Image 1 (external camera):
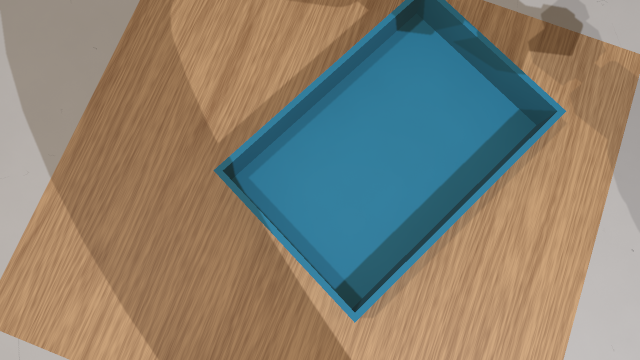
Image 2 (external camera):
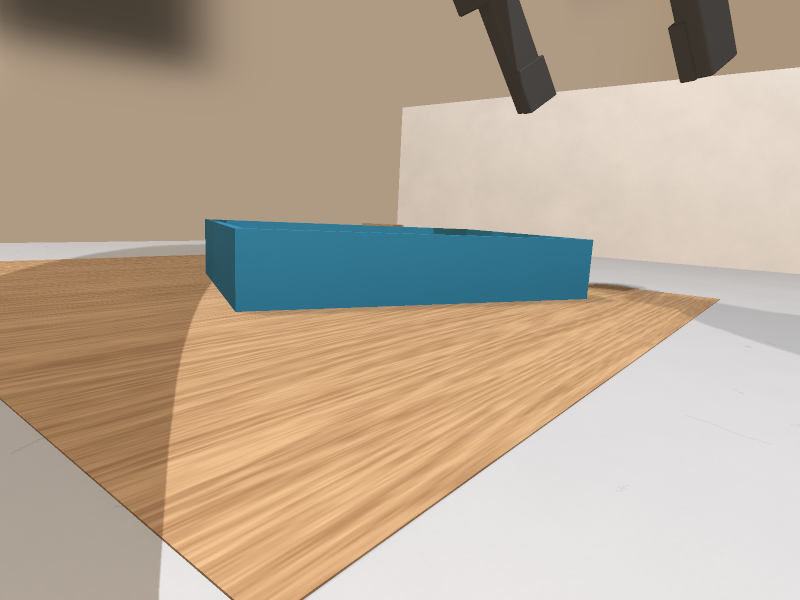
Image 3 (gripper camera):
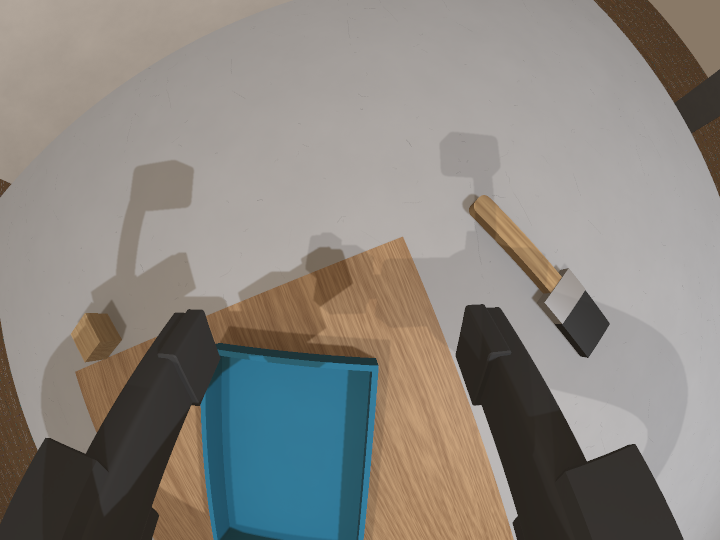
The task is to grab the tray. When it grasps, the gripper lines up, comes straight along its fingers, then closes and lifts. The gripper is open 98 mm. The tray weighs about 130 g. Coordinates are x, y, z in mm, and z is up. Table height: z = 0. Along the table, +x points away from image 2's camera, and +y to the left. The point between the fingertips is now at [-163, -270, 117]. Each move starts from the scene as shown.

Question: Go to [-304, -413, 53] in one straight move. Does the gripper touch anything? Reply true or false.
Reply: false

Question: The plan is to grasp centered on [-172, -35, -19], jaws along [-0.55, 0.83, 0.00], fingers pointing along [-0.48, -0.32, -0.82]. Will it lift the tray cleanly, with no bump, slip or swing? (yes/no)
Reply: no

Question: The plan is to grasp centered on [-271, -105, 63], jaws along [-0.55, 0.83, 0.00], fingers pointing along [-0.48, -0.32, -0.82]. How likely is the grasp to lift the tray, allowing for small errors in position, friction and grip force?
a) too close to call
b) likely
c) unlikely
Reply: c

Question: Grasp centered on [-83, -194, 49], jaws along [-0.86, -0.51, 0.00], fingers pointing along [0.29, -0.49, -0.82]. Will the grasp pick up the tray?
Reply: No

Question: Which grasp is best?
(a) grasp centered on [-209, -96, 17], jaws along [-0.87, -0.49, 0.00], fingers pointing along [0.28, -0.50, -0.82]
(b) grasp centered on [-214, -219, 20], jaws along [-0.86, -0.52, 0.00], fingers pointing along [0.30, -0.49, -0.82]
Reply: (b)

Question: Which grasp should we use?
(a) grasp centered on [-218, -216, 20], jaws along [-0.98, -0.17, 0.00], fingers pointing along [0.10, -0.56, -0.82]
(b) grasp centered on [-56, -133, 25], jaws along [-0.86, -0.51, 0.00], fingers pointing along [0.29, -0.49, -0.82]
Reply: (a)

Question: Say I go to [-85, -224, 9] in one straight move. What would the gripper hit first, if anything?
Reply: The tray

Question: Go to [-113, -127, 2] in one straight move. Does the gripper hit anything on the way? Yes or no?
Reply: Yes
